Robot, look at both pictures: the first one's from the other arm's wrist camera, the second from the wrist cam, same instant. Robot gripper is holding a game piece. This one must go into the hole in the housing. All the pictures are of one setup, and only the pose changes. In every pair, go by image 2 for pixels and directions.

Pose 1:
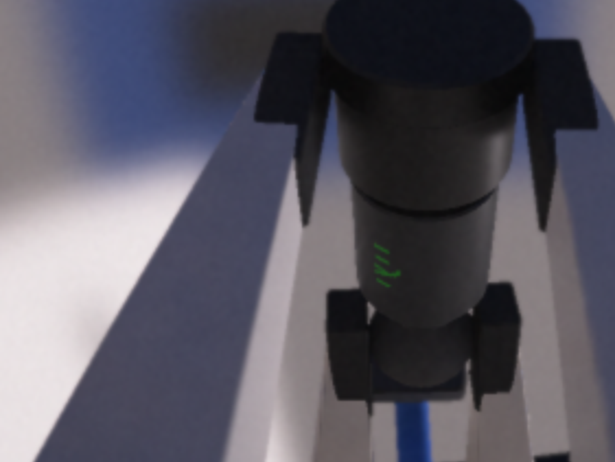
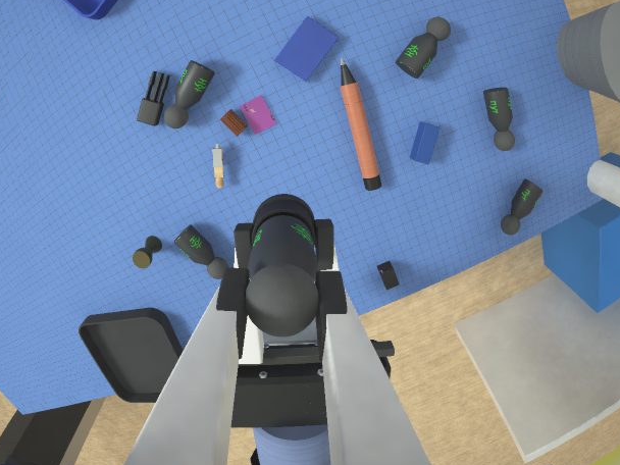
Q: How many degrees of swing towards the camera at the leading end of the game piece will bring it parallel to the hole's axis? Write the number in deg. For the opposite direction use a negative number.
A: 0
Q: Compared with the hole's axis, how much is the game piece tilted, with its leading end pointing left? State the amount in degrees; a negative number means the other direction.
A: 0
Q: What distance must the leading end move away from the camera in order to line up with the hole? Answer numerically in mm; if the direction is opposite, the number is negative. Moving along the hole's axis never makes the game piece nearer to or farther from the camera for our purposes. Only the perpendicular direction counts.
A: 0
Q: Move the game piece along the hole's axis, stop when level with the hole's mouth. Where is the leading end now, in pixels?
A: [283, 240]
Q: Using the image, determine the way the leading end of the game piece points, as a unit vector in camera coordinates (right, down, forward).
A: [-0.04, -0.32, 0.95]

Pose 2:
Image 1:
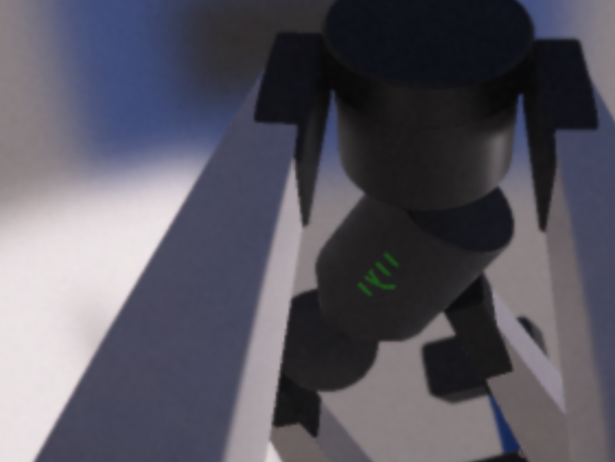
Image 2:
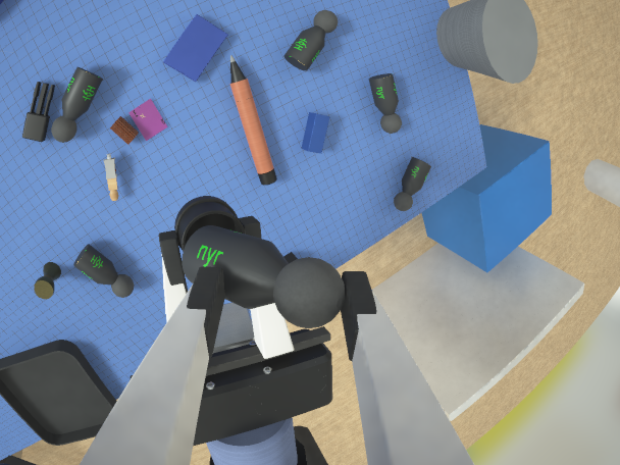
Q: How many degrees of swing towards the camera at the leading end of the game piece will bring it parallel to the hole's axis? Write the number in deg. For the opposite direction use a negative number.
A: -11
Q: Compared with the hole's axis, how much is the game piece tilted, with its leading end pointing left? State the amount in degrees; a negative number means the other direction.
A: 28
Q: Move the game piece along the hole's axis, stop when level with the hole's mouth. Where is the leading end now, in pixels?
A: [203, 248]
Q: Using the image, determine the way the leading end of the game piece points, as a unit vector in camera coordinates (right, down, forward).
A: [-0.80, -0.19, 0.57]

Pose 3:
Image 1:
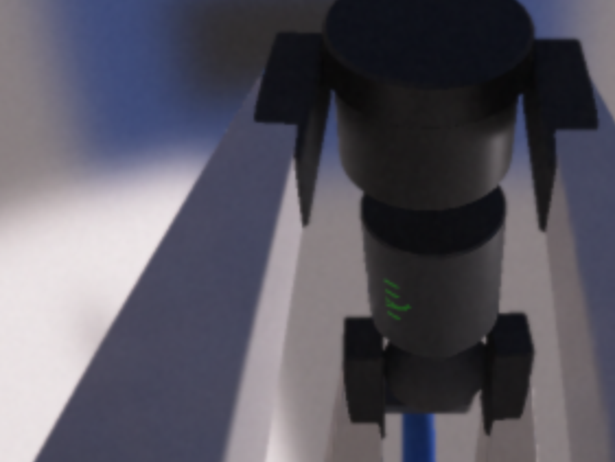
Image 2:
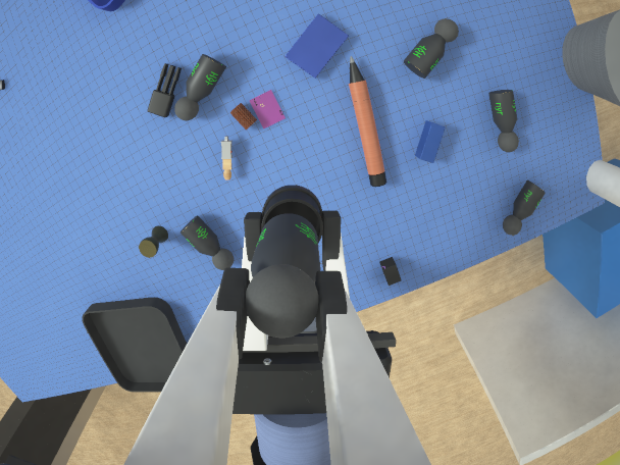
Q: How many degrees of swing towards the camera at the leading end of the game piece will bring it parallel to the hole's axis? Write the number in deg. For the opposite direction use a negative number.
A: -1
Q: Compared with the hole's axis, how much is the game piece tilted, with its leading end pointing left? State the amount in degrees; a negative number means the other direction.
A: -2
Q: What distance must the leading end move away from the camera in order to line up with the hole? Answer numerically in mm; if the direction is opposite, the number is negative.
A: -2
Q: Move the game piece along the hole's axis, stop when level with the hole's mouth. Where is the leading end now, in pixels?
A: [289, 233]
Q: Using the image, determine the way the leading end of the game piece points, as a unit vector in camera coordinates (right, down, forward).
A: [0.01, -0.34, 0.94]

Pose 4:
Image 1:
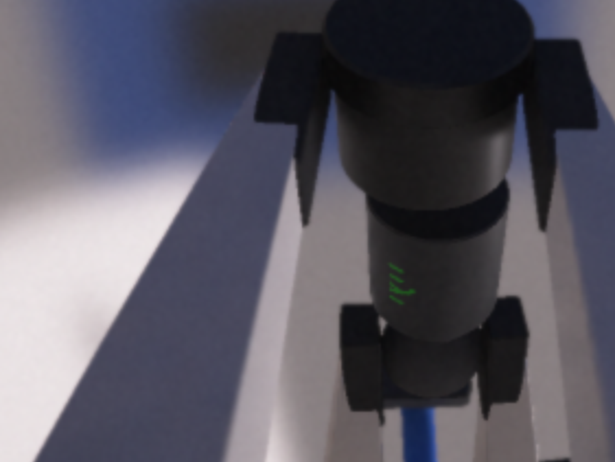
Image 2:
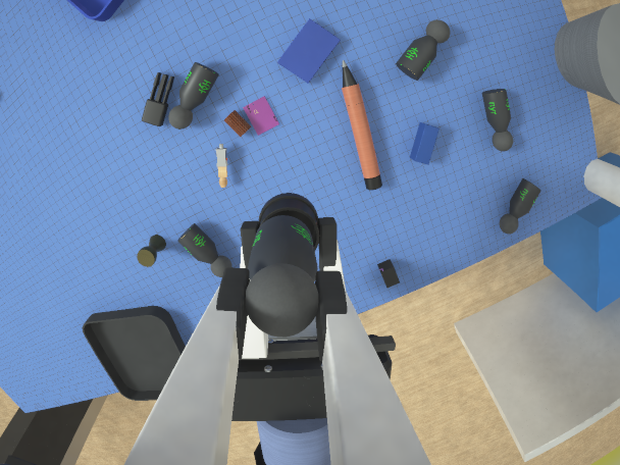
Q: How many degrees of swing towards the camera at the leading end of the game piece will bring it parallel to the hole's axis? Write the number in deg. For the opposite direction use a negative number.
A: 0
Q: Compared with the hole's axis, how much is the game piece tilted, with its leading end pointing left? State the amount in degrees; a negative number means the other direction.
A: 0
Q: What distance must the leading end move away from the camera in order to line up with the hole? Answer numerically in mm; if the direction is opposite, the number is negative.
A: 1
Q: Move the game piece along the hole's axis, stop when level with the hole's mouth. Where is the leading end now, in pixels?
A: [283, 235]
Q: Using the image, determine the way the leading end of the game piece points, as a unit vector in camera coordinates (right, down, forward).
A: [-0.04, -0.32, 0.95]

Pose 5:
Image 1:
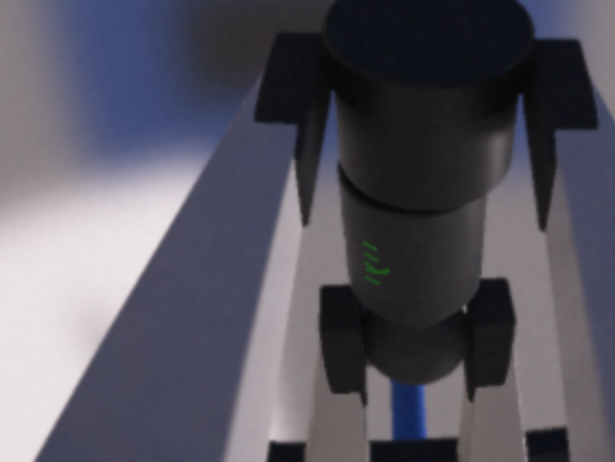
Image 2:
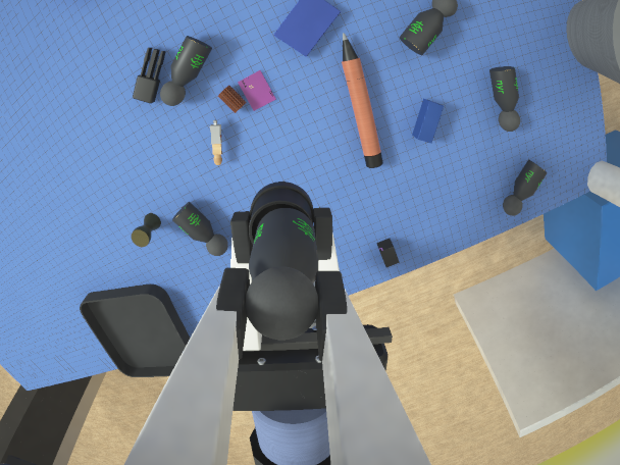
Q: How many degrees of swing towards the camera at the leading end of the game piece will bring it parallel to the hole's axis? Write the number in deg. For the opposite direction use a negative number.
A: 0
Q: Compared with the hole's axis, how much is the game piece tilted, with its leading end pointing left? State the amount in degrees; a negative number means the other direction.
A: -1
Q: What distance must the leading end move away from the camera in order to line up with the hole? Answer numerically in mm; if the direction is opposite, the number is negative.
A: 0
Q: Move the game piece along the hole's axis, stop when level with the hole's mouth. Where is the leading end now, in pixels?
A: [285, 232]
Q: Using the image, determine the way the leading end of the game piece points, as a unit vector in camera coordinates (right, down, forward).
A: [-0.02, -0.41, 0.91]

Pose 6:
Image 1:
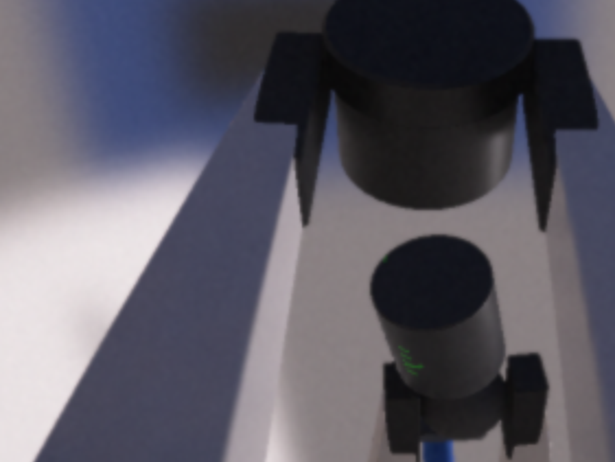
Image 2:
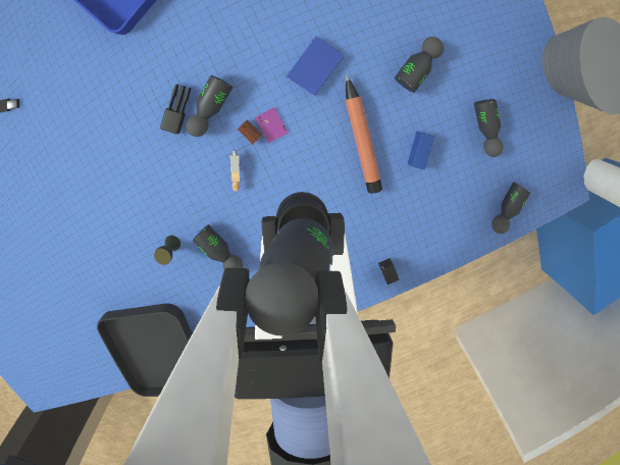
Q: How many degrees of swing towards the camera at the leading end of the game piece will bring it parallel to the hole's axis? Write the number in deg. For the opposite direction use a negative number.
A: 2
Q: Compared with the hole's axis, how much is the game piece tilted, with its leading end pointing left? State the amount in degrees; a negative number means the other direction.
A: -10
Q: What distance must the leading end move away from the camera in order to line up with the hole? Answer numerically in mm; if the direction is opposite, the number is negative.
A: 4
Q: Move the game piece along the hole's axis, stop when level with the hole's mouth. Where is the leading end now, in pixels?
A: [300, 222]
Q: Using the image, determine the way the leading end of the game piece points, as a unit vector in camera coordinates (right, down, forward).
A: [0.13, -0.28, 0.95]
